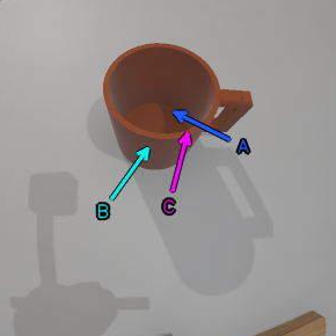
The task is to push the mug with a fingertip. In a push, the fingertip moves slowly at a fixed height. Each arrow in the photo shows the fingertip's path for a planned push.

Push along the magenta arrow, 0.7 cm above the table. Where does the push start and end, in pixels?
From (172, 190) to (187, 134)

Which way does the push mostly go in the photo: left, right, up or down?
up

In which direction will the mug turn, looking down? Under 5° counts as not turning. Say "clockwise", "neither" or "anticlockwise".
anticlockwise
